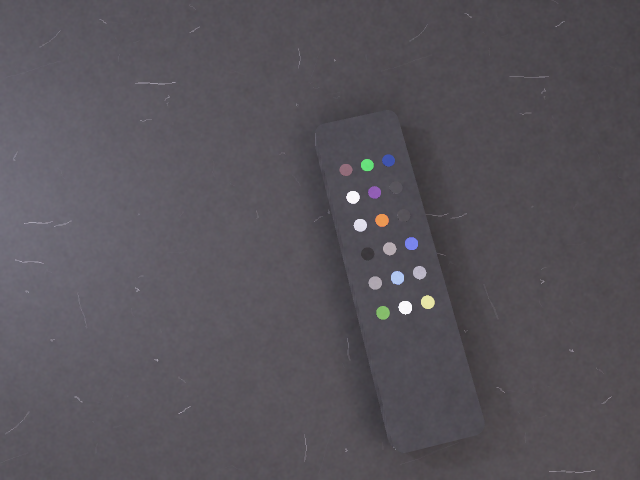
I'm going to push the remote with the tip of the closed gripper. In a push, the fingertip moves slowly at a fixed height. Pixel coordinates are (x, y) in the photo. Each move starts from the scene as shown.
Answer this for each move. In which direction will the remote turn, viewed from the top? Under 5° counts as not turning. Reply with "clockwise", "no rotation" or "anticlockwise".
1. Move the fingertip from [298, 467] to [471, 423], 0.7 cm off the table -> anticlockwise
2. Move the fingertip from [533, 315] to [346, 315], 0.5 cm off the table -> clockwise
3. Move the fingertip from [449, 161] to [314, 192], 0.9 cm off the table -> anticlockwise
